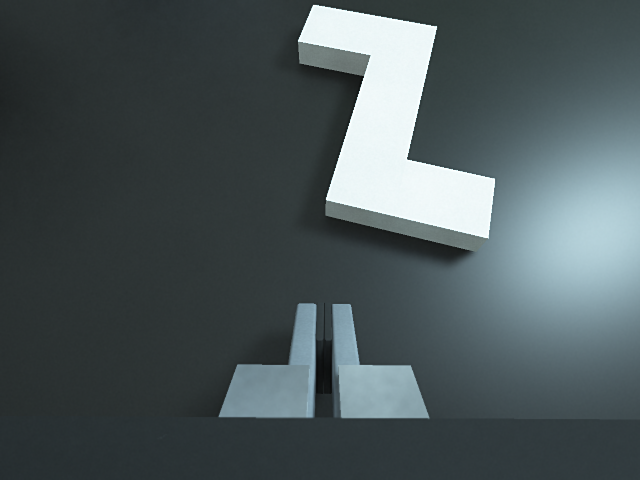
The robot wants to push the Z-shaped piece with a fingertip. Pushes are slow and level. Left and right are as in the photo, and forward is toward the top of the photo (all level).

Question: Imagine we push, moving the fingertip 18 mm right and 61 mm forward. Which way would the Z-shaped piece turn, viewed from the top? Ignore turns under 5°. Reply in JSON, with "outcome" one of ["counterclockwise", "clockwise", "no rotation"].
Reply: {"outcome": "no rotation"}

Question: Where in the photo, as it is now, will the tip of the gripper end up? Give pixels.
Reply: [367, 173]

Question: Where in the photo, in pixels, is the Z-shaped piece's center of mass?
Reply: [385, 114]
